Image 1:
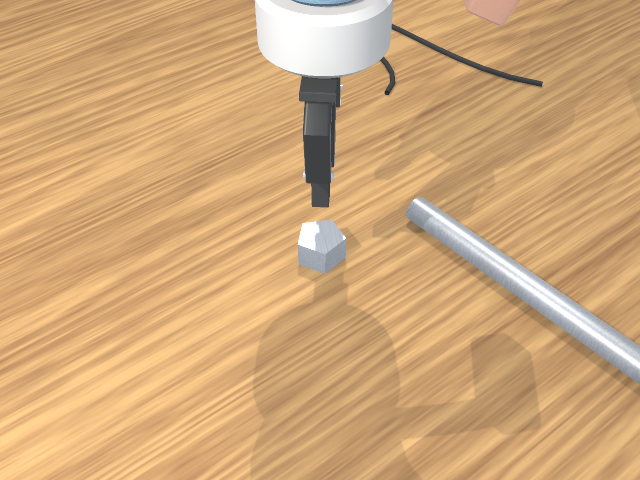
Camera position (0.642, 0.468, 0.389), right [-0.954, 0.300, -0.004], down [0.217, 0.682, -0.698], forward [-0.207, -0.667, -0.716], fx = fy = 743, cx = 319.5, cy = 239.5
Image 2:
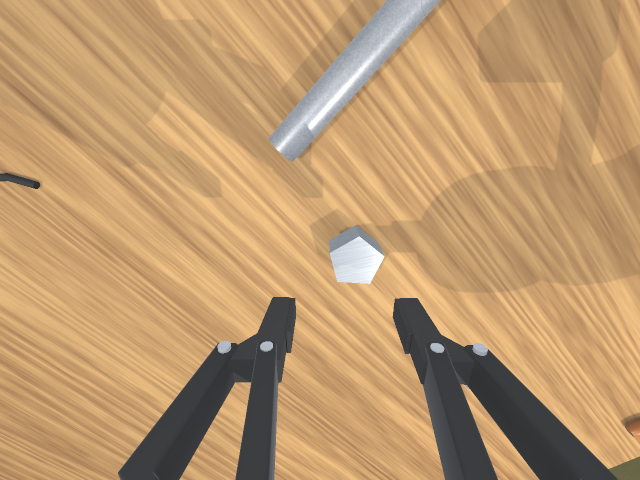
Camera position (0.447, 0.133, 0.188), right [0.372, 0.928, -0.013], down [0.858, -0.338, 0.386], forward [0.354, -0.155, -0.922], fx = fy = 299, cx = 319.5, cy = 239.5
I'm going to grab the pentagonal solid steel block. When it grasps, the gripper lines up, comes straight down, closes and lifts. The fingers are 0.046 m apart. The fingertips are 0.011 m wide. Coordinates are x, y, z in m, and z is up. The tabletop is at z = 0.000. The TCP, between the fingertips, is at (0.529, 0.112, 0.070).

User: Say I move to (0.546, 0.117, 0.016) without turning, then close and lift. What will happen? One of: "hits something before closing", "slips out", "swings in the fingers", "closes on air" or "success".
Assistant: success
